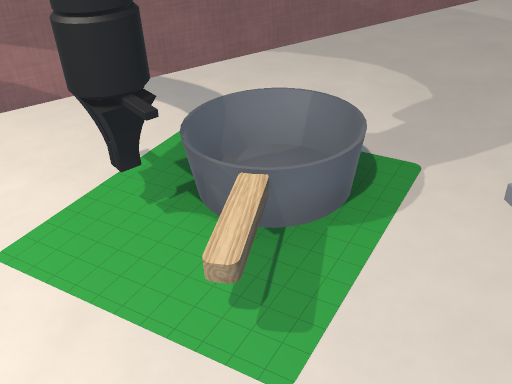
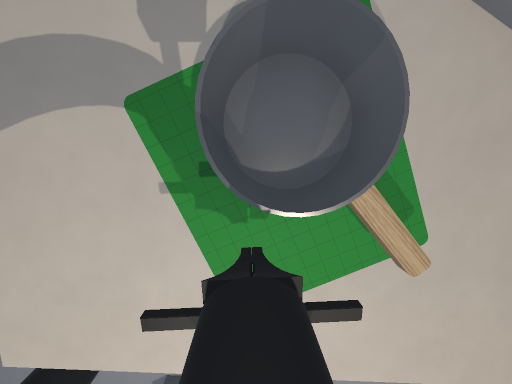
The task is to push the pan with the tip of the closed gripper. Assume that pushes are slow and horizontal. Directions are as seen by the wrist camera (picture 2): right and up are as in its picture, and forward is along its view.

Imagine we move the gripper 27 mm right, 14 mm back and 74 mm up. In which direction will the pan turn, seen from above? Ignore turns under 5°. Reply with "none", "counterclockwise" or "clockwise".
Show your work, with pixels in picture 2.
The push goes from (251, 256) to (284, 171).
In picture 2, it goes mostly up.
The center of mass is at (296, 127). Projected to the push's height, it's at (304, 123).
The push's line passes through the center of mass.
Pushing up, through the center of mass, slides it with almost no turn.
Answer: none
